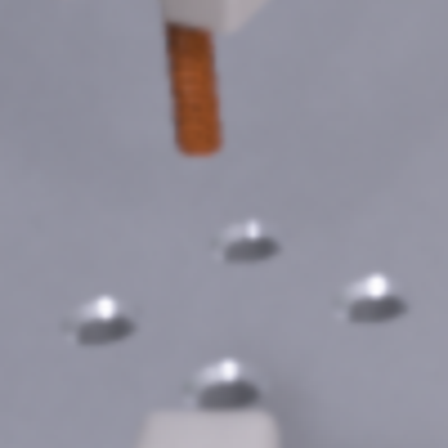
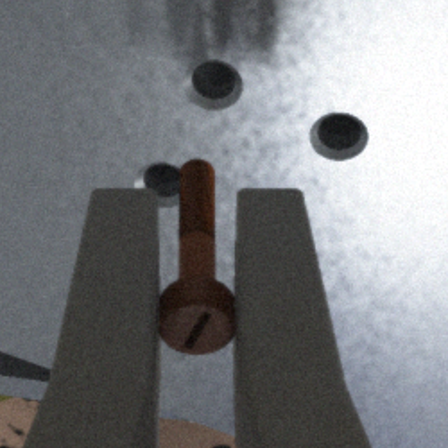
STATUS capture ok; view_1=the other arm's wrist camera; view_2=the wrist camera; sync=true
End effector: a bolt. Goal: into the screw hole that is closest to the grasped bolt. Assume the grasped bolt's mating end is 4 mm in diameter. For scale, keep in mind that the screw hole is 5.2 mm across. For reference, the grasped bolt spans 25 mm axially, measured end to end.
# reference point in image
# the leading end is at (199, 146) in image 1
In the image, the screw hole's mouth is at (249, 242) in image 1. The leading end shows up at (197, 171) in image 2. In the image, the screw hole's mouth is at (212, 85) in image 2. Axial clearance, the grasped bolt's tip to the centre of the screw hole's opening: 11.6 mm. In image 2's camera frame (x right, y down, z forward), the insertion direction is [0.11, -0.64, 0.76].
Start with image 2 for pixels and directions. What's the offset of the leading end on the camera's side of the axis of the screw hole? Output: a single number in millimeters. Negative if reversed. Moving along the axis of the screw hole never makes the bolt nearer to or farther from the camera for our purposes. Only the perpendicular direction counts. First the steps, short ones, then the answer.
Image 2: leading end at (197, 171), screw hole at (212, 85)
Image 1: leading end at (199, 146), screw hole at (249, 242)
Let g be the gap along the axis, d the offset away from image 2's camera, and s the offset to the right in image 2
s ≈ 0.1 mm
In image 2 it looks 9.7 mm out along the axis: 0.54 g + 0.84 d = 9.7
In image 1 it looks 8.5 mm out along the axis: 0.87 g - 0.37 d - 0.33 s = 8.5
Solving: g = 11.6 mm, d = 4.1 mm
Answer: -4.1

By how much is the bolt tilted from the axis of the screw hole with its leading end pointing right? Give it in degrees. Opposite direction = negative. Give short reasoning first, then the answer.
Leading end at (197, 171)
20 mm back along its center line: (197, 294)
If it were straight, that would be at (174, 290)
The difference has a component of 23.2 px right
At about 10.05 px/mm, that's 23.2 / 10.05 = 2.3 mm
Its back end leans asin(2.3 / 20) = 7° that way, so its leading end points left
Answer: -7

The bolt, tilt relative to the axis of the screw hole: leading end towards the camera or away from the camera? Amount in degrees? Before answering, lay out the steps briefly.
Leading end at (197, 171)
20 mm back along its center line: (197, 294)
If it were straight, that would be at (174, 290)
The difference has a component of 1.1 px away from the camera
At about 7.47 px/mm, that's 1.1 / 7.47 = 0.1 mm
Its back end leans asin(0.1 / 20) = 0° that way
Answer: 0 deg
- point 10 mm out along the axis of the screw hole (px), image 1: (230, 140)
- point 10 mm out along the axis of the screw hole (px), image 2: (203, 133)
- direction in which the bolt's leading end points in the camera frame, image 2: [0.00, -0.66, 0.75]
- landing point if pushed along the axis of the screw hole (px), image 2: (208, 114)
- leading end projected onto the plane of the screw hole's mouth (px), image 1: (222, 264)
